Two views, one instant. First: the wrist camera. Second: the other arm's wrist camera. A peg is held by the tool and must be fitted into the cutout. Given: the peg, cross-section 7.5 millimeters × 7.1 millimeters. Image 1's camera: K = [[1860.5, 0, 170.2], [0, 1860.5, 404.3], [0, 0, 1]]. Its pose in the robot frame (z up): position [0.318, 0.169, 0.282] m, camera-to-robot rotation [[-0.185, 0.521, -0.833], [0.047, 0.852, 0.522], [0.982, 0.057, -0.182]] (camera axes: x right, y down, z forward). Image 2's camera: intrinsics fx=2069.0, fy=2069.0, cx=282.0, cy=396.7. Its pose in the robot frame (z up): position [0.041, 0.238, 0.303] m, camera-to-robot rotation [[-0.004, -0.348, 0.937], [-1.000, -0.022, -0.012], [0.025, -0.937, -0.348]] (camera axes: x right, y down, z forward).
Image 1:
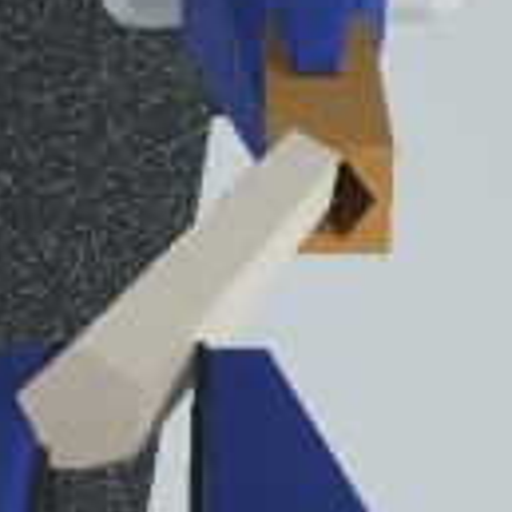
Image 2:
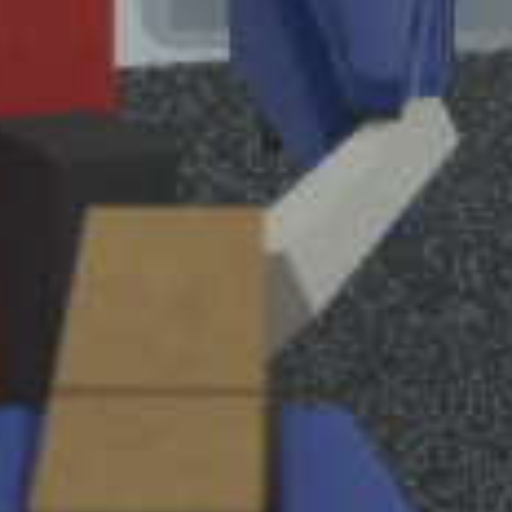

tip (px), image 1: (299, 172)
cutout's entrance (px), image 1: (330, 201)
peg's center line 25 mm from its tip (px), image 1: (240, 238)
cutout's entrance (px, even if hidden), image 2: (178, 289)
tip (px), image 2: (257, 302)
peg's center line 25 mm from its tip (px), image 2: (333, 222)
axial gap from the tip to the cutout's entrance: 4.3 mm
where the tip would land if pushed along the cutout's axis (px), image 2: (256, 333)
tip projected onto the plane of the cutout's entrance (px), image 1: (297, 152)
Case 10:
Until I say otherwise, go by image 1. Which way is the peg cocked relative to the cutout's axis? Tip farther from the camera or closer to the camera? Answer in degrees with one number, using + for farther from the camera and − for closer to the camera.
14.1
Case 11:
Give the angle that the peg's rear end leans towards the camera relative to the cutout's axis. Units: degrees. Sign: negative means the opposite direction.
14.1
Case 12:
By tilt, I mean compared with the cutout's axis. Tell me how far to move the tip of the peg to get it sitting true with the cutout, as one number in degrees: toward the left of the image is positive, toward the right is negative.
10.9°
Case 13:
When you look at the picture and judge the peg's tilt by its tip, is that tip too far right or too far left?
The tip is too far right.
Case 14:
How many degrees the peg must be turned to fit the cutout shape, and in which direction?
26.7° clockwise
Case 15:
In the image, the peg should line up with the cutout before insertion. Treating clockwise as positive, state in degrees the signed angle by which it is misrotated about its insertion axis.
-26.7°
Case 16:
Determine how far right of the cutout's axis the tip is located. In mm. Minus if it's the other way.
-2.5
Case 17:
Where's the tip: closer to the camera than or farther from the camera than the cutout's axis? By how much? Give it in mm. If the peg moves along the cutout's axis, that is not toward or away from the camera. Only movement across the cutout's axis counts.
5.1 mm closer
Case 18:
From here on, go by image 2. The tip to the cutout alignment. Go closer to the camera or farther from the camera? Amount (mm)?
2.7 mm closer
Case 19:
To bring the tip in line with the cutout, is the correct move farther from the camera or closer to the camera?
closer
